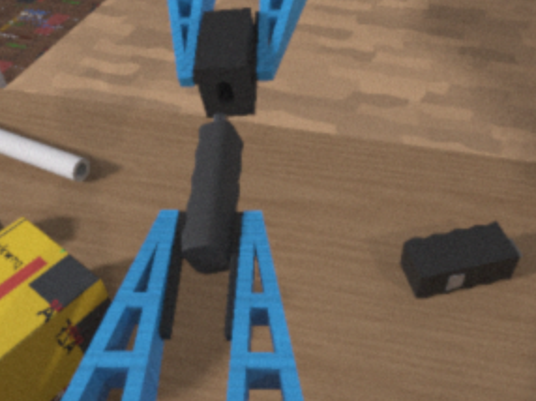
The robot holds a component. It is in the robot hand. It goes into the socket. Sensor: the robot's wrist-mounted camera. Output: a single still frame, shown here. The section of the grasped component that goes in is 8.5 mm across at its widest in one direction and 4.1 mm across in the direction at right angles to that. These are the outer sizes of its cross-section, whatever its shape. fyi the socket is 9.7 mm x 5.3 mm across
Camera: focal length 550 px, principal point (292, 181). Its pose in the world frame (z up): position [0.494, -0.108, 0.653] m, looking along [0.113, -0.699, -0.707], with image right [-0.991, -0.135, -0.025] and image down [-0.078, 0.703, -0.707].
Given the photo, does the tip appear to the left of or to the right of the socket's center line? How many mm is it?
Right, 0.6 mm
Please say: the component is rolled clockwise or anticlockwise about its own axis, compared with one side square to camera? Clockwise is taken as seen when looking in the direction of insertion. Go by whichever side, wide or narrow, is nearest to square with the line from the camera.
Anticlockwise
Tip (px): (223, 121)
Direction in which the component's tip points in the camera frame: [0.00, -0.77, 0.64]
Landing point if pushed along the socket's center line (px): (226, 96)
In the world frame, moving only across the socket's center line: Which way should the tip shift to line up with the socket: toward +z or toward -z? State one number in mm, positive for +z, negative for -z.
1.5
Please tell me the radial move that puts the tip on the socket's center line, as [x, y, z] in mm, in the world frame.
[0.3, 0.2, 1.5]
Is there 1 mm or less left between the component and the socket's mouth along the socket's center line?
No
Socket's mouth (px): (225, 93)
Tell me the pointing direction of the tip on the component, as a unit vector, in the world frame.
[0.13, -0.99, 0.09]
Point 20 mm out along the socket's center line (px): (219, 137)
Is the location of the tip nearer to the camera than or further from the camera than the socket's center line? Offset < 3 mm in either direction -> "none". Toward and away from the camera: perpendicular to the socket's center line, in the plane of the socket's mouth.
none
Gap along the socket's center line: 11.6 mm
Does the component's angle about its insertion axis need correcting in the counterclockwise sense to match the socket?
No.
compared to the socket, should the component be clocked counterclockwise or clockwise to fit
clockwise
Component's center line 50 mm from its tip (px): (207, 259)
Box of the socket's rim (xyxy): [215, 81, 234, 104]
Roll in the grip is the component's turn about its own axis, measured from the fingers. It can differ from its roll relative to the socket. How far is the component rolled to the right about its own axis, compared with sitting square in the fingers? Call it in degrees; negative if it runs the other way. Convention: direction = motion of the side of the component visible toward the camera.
-19
